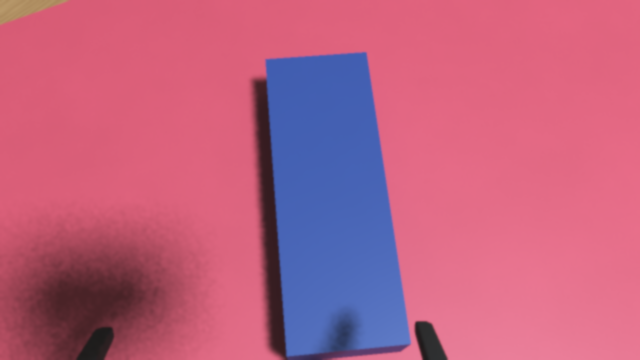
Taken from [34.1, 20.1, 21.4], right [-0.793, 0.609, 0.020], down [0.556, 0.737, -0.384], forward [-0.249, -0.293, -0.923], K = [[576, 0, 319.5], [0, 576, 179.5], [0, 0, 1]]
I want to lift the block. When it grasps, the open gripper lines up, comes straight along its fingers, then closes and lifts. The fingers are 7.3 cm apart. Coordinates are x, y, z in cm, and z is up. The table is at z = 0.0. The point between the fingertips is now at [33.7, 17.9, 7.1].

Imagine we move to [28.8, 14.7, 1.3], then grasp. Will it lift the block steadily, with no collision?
Yes

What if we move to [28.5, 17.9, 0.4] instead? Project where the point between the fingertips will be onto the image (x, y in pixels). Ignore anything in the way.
[390, 269]

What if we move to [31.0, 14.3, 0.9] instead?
[280, 231]

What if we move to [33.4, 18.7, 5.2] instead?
[297, 358]

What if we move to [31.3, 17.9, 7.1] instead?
[343, 270]
